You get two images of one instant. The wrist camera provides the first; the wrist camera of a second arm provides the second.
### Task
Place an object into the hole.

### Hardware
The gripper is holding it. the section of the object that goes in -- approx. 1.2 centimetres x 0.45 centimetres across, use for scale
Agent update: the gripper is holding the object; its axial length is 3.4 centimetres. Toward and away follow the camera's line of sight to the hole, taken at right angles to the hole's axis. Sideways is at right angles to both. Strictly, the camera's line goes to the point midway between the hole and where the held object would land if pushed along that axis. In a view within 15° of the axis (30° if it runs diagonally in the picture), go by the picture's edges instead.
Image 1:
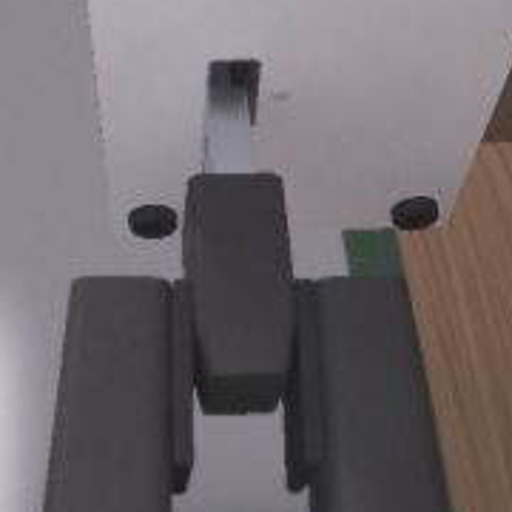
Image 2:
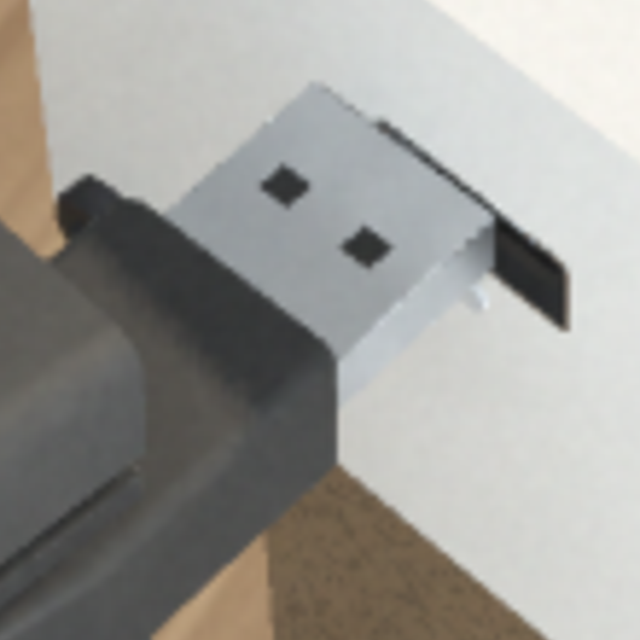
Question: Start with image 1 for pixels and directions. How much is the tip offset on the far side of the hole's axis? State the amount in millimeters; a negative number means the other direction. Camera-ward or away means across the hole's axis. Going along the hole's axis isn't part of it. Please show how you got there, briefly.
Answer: Image 1: tip at [222, 118], hole at [232, 94]
Image 2: tip at [406, 171], hole at [472, 224]
Let g be the gap along the axis, d the offset away from image 1's camera, and s the offset to the right in image 1
s ≈ -1.3 mm
In image 1 it looks 2.6 mm out along the axis: 0.82 g + 0.57 d = 2.6
In image 2 it looks -4.0 mm across the axis (down is positive): -0.84 d + 0.54 s = -4.0
Solving: g = 0.4 mm, d = 3.9 mm
So: 3.9

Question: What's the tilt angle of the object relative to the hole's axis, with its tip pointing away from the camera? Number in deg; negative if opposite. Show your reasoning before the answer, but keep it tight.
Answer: If it were straight, the object would be seen about 56° from end-on
It's seen about 53° from end-on
Its rear end leans 56 - 53 = 3° nearer to the camera, so its tip points further from the camera
So: 3
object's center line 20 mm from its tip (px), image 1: [234, 271]
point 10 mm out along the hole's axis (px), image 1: [237, 171]
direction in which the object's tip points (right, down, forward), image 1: [-0.01, -0.78, 0.62]
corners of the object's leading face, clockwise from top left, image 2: [315, 76], [499, 213], [498, 266], [317, 130]
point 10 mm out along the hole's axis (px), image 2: [323, 344]
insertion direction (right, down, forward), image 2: [0.71, -0.55, 0.44]
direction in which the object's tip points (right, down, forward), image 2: [0.67, -0.59, 0.45]
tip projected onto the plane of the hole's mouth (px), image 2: [413, 165]
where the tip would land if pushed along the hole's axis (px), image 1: [222, 114]
